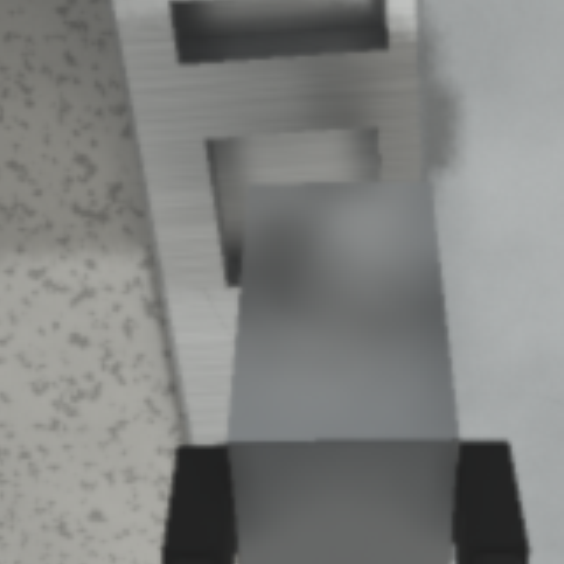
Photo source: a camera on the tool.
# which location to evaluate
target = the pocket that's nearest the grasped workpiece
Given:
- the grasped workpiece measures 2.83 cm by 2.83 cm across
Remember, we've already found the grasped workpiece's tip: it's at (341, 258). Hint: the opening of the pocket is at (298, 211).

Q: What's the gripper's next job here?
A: Tilt the grasped workpiece's back end 4° toward the viewer, pivoting on its tip. Roll it 3° anticlockwise, as seen from its back end. Move the grasped workpiece 7 mm to the left and 6 mm away from the viewer. Then guide it straight in.
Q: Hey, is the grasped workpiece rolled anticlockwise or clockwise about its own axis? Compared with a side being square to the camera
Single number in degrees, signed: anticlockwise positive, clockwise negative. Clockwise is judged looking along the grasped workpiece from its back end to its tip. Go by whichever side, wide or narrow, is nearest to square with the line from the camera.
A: 0
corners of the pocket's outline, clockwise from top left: (204, 139), (377, 126), (385, 277), (226, 288)
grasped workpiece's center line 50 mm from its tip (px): (343, 468)
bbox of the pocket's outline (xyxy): [204, 126, 385, 288]
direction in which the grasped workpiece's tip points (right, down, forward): [-0.01, -0.69, 0.72]
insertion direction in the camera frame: [-0.01, -0.64, 0.76]
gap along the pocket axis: 27 mm
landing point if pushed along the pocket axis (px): (339, 181)
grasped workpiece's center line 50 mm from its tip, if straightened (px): (345, 451)
